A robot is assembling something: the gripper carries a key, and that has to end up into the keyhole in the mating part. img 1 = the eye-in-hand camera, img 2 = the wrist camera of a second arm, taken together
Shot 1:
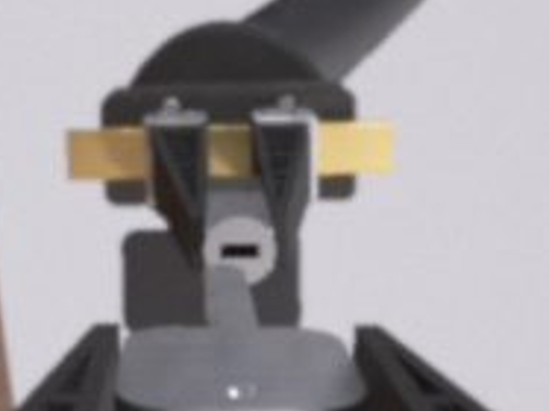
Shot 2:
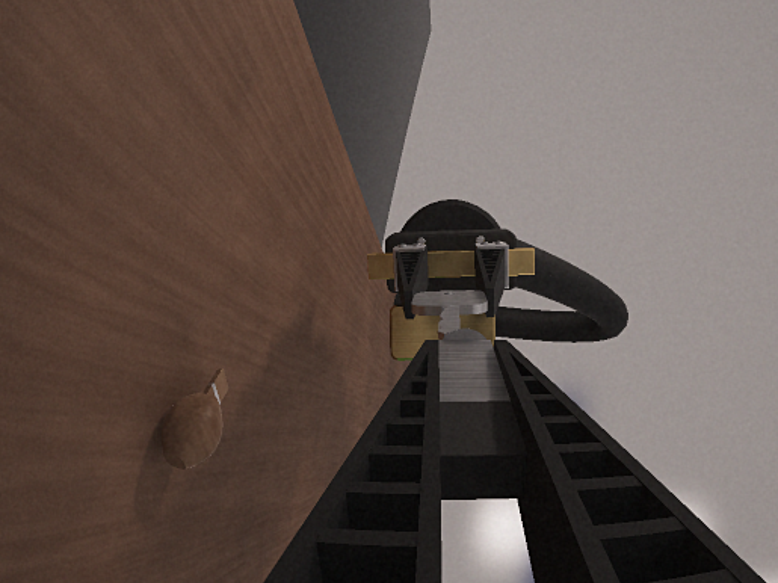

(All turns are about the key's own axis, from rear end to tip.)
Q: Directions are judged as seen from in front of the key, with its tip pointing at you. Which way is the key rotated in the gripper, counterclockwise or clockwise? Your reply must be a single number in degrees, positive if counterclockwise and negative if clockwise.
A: 0

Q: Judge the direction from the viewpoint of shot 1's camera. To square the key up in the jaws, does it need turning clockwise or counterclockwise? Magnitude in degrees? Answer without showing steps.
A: 0°
